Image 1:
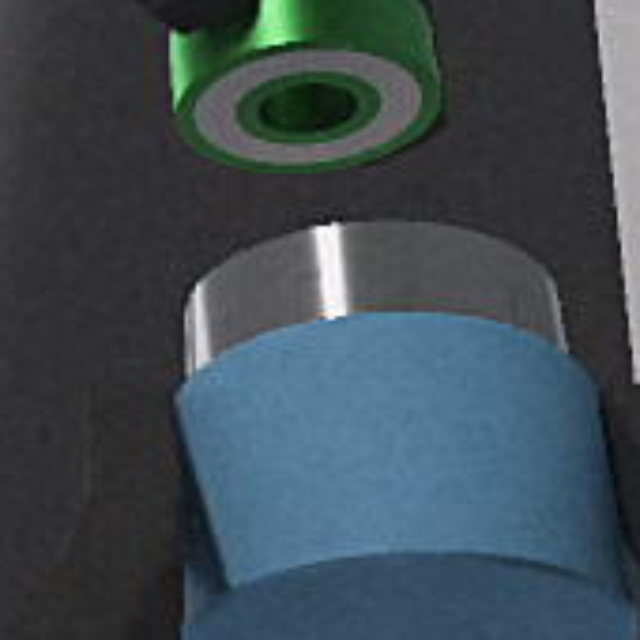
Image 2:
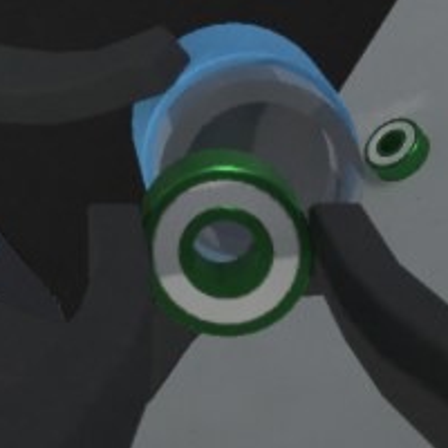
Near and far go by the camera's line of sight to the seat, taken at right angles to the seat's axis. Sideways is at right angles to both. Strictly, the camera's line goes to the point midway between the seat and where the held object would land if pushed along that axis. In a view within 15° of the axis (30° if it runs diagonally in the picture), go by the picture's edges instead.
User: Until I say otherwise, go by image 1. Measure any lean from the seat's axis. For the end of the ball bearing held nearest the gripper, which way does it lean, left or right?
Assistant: left

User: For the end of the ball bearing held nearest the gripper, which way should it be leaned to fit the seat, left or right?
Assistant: right

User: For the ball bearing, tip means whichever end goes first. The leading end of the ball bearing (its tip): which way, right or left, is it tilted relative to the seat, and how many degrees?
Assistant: Right, 1.8°

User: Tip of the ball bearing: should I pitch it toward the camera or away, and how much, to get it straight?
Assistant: Toward, 3.1°

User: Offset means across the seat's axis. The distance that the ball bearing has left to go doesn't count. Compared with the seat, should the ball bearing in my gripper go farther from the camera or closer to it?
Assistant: It should go farther from the camera.

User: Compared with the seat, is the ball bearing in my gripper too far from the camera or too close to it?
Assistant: It's too close to the camera.

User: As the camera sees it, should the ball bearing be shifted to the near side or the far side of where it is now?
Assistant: the far side

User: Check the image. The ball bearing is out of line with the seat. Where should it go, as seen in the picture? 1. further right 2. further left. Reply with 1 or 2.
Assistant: 1
